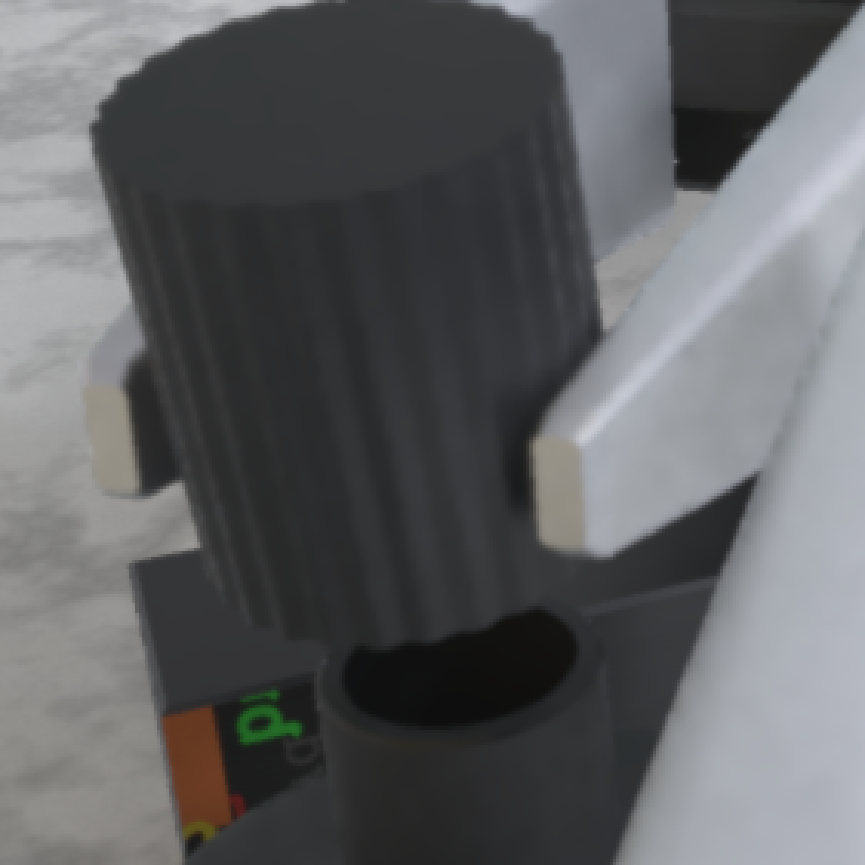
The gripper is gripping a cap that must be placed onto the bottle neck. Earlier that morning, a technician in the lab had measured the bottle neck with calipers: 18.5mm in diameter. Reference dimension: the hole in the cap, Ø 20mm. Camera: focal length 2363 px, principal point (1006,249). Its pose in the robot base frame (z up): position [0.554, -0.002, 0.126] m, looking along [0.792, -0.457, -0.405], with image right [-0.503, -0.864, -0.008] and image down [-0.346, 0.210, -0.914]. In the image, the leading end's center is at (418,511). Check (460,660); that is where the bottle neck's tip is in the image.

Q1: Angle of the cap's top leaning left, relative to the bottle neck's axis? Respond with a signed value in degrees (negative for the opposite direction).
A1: 4
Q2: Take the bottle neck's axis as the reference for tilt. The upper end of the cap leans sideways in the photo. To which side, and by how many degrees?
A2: Left, 4°
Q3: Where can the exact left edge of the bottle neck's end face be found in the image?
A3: (314,684)
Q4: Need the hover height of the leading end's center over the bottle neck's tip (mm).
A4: 13.0 mm
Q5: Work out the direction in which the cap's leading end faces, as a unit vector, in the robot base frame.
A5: [0.09, -0.09, -0.99]
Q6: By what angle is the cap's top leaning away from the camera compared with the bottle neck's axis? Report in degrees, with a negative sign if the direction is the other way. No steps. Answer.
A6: -7
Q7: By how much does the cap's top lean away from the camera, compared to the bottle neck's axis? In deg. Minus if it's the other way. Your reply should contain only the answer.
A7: -7
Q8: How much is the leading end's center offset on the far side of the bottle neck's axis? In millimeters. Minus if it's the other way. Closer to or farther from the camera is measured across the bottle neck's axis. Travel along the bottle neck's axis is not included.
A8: -2.8
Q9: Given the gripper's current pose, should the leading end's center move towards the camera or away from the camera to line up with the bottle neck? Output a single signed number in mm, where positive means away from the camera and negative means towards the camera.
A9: 2.8
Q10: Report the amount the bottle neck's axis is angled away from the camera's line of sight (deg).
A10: 57°
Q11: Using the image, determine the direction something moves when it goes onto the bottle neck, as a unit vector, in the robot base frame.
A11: [0.00, 0.00, -1.00]
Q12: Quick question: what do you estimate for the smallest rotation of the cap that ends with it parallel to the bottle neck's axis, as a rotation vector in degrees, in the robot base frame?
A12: [5, 5, 0]
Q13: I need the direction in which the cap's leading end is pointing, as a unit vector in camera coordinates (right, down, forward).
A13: [0.04, 0.86, 0.52]
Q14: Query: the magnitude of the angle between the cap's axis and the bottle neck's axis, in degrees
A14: 7°
